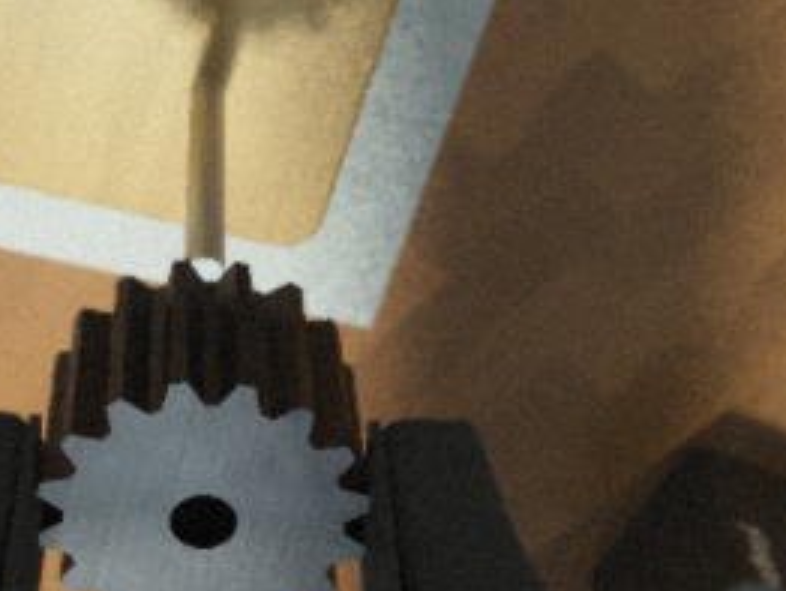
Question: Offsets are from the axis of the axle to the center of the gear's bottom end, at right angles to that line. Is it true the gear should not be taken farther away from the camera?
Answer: No
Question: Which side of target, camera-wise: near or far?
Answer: Near.
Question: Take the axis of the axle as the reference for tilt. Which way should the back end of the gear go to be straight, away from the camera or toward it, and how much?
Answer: Away from the camera, 2 degrees.
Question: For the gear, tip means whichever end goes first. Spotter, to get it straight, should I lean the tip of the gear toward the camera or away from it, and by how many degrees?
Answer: Toward the camera, 2°
